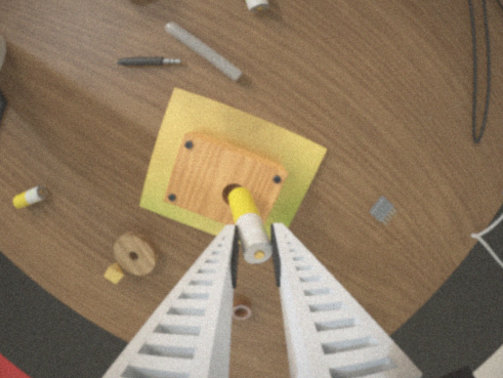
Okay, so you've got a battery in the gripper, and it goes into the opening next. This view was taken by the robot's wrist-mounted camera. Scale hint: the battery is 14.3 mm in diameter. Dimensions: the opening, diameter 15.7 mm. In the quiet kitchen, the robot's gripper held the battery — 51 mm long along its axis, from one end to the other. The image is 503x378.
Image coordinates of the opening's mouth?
x=233, y=194
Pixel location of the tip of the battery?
x=239, y=197
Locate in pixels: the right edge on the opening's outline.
x=245, y=196
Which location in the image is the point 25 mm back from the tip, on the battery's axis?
x=248, y=221
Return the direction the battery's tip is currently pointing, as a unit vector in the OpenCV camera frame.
[-0.22, -0.59, 0.78]
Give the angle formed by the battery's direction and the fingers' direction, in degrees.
18°
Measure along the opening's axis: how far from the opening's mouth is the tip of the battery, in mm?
5.4 mm
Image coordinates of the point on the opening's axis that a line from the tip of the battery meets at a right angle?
x=233, y=197
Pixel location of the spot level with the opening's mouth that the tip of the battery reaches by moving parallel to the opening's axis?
x=240, y=194
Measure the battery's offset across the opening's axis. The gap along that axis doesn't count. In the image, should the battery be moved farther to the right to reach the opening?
No
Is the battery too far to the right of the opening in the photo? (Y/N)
Y
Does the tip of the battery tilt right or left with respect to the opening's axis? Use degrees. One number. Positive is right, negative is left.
-14
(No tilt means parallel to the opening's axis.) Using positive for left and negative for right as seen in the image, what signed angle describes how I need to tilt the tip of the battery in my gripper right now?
-14°
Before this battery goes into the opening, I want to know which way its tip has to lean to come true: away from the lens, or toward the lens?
Away from the lens
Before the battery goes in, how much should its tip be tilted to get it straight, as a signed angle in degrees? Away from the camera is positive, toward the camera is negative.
+11°
